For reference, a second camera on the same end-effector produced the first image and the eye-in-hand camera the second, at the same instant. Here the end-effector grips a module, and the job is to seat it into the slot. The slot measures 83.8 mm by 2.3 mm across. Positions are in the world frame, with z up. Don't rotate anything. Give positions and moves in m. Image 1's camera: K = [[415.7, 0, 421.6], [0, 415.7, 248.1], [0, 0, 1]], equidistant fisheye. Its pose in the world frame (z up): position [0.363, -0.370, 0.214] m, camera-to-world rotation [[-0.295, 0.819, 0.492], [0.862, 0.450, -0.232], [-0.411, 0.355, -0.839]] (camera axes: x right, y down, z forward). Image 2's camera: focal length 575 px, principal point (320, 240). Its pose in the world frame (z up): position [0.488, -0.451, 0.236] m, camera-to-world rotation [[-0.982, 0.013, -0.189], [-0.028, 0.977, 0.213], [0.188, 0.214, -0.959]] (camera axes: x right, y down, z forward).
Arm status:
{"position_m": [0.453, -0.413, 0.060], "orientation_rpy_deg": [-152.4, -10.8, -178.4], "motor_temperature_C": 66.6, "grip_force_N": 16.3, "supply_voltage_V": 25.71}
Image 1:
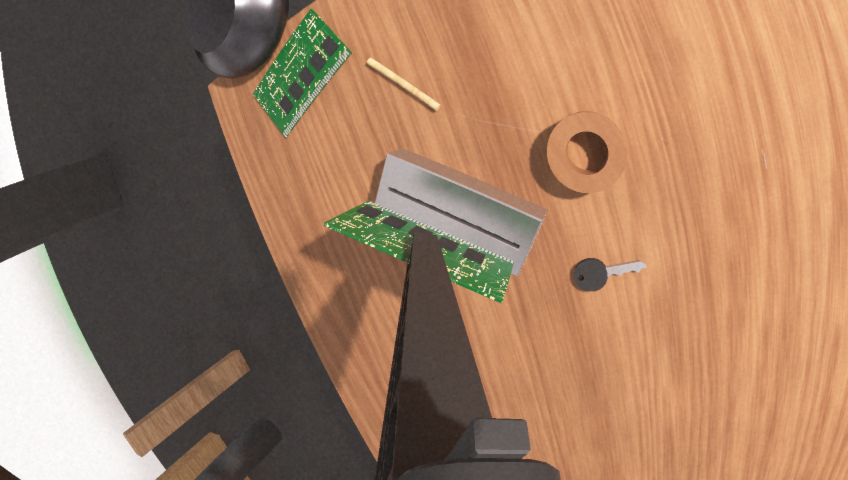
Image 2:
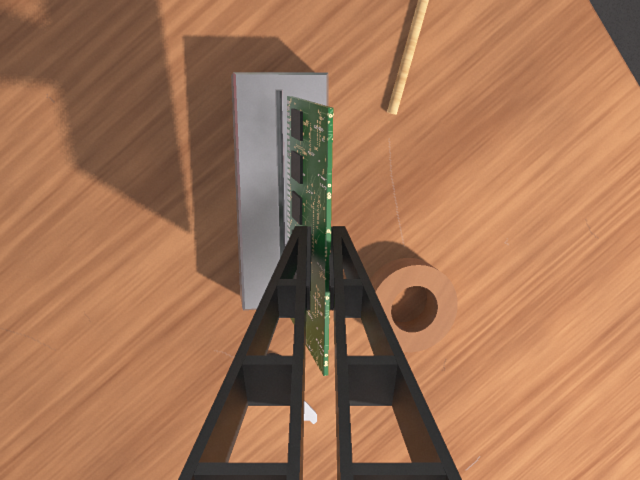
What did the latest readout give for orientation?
[-152.4, -10.8, -178.4]
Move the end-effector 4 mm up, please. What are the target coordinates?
[0.453, -0.413, 0.064]
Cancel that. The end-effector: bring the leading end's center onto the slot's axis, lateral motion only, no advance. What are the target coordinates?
[0.453, -0.415, 0.060]
